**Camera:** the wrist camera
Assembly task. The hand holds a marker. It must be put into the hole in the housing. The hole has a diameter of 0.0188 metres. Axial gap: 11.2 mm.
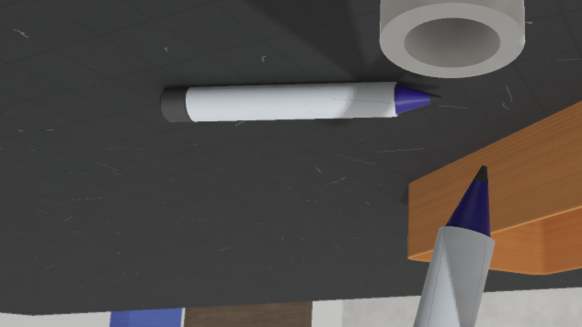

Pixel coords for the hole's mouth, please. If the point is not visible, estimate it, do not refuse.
(452, 44)

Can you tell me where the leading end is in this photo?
(484, 166)

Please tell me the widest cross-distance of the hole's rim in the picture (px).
96

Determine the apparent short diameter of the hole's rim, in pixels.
50

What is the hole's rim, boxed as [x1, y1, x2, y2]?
[403, 17, 500, 67]

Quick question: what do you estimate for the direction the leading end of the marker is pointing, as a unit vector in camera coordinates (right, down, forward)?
[0.25, -0.95, 0.21]

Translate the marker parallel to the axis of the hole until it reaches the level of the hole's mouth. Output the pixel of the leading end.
(483, 125)

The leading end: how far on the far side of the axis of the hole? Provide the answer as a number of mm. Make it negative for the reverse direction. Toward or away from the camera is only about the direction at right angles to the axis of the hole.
40

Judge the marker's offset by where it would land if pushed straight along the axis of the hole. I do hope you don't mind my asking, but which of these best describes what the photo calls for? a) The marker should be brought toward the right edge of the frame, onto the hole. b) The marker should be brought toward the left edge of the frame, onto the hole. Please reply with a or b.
b

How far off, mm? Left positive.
-7 mm
